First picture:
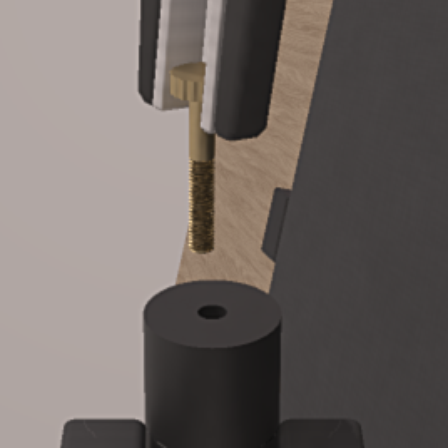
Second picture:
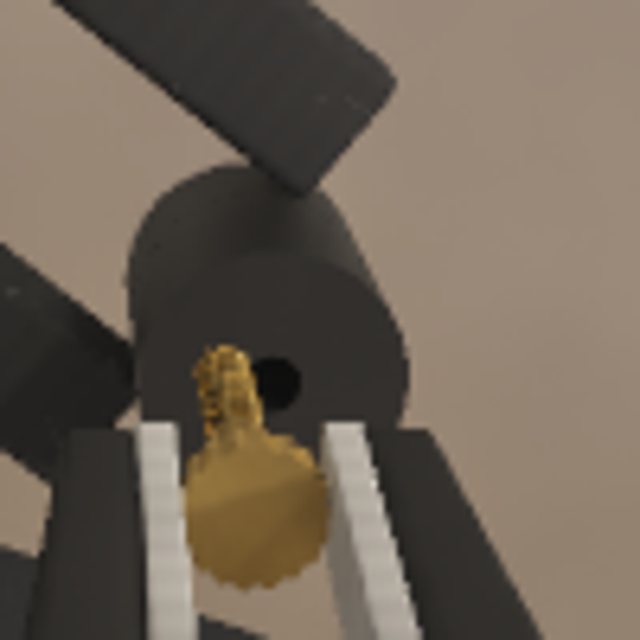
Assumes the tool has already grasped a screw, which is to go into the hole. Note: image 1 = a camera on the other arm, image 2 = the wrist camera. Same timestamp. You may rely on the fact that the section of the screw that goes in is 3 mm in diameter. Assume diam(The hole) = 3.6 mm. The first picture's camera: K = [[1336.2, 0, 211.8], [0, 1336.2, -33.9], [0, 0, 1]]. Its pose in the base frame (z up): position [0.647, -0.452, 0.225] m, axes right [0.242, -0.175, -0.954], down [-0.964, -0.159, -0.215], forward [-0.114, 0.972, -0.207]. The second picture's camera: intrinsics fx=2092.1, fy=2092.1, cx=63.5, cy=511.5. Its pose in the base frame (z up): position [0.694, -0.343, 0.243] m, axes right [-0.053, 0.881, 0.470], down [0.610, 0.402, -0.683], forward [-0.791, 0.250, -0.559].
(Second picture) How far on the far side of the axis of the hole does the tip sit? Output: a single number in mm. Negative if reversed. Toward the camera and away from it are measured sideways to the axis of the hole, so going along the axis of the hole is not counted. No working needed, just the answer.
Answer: -5.4

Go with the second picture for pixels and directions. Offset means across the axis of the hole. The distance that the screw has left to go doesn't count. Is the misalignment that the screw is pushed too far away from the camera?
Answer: No

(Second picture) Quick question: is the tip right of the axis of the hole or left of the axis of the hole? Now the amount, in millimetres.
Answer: left, 2.5 mm

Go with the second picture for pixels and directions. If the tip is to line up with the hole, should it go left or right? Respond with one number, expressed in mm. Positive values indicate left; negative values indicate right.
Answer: -2.5
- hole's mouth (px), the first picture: (212, 312)
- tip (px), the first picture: (201, 248)
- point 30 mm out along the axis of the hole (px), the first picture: (212, 73)
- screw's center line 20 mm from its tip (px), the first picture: (202, 80)
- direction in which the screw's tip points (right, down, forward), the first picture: [-0.01, 0.97, 0.24]
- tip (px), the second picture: (223, 370)
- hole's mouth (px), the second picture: (272, 384)
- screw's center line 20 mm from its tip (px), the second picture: (252, 510)
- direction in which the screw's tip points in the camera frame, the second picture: [0.00, -0.38, 0.92]
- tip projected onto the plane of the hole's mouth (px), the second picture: (210, 312)
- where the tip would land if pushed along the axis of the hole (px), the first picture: (201, 337)
